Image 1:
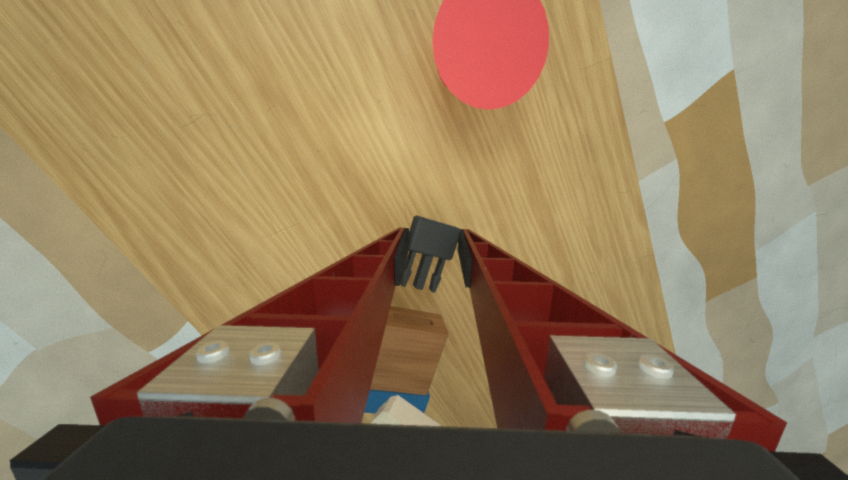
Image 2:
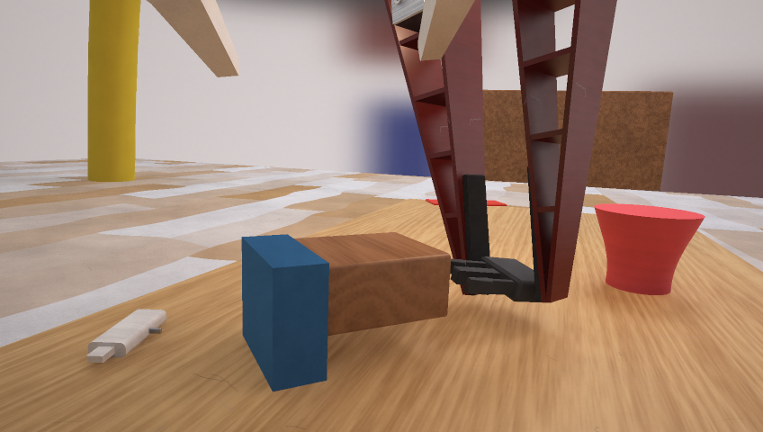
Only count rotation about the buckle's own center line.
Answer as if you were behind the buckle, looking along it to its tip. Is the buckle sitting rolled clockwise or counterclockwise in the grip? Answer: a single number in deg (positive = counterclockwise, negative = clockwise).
+22
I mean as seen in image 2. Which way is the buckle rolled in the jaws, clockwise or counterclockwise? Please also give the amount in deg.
22 degrees clockwise
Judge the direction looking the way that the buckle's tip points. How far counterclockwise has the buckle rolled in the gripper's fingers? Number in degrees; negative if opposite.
+22
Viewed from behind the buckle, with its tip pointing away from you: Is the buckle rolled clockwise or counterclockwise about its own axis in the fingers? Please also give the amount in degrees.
22 degrees counterclockwise
